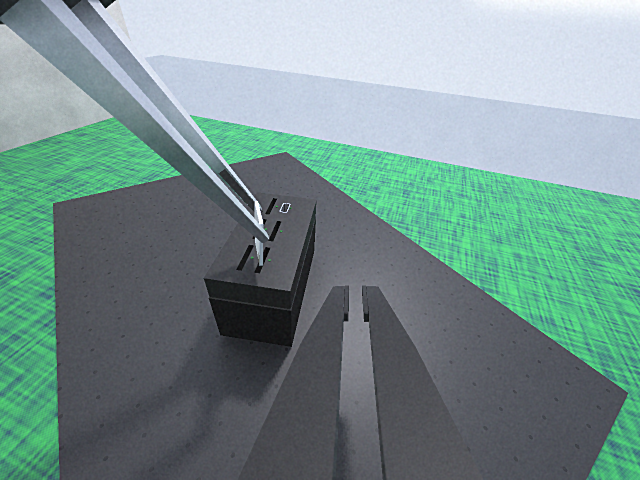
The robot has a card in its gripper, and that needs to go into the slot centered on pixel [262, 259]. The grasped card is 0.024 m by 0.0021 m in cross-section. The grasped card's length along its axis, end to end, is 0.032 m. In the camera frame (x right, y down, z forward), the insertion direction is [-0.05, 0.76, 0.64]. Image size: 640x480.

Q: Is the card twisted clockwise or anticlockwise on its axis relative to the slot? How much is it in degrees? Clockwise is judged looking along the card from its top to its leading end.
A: 25 deg anticlockwise

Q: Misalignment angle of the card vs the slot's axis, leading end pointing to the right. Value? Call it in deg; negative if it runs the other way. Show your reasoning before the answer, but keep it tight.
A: Leading end at (258, 253)
30 mm back along its center line: (258, 214)
If it were straight, that would be at (254, 215)
The difference has a component of 4.3 px to the right
At about 1.75 px/mm, that's 4.3 / 1.75 = 2.5 mm
Its top leans asin(2.5 / 30) = 5° that way, so its leading end points to the left
=> -5

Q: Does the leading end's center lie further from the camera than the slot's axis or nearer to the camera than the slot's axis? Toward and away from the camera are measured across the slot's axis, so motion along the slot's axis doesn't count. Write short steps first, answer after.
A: Leading end at (258, 253), slot at (262, 259)
Gap along the axis ≈ 10.4 mm
Pushed straight in, it lands at (260, 264)
Its miss has a component of 4.6 px nearer to the camera
Scale that way ≈ 1.02 px/mm
Offset = 4.6 / 1.02 = 4.5 mm
=> nearer
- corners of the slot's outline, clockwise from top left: (265, 246), (270, 247), (259, 273), (254, 272)
